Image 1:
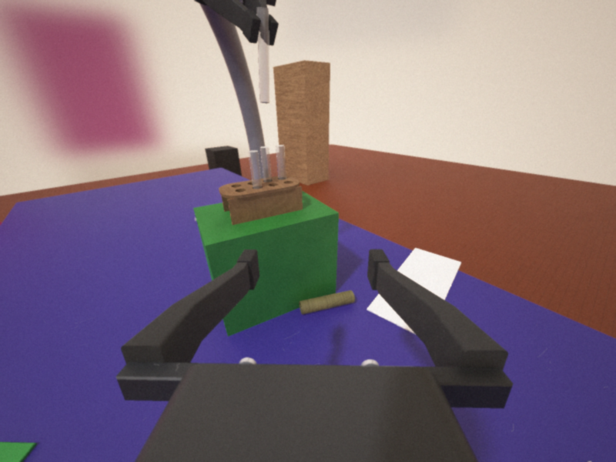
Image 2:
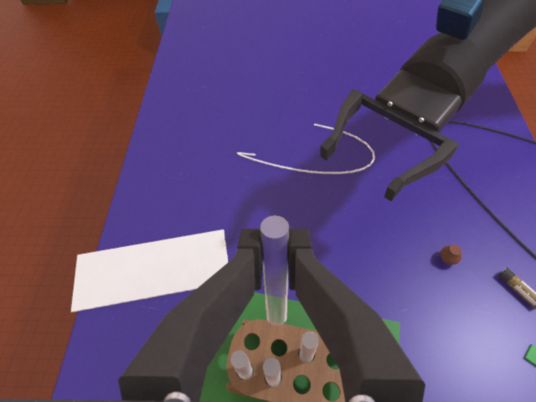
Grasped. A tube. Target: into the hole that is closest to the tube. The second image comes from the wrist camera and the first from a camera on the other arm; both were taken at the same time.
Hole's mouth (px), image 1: (273,184)
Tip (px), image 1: (264,102)
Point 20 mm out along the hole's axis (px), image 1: (271,167)
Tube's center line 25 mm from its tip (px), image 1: (264,74)
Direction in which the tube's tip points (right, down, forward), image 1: [-0.08, 0.82, 0.57]
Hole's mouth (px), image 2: (278,347)
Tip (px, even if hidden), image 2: (276,317)
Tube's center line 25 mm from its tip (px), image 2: (276,292)
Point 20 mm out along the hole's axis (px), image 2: (278,340)
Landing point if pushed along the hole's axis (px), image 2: (278,353)
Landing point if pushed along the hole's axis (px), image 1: (272,184)
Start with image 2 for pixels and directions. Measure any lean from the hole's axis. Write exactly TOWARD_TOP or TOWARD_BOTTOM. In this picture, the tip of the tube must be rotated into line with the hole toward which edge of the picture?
TOWARD_TOP
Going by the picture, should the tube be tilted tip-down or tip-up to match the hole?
tip-up
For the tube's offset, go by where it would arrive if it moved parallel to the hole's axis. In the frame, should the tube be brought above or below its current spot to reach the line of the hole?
Above
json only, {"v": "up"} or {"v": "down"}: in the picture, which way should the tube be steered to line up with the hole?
{"v": "up"}
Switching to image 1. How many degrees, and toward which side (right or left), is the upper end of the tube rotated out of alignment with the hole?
4° to the right
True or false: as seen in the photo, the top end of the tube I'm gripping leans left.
False
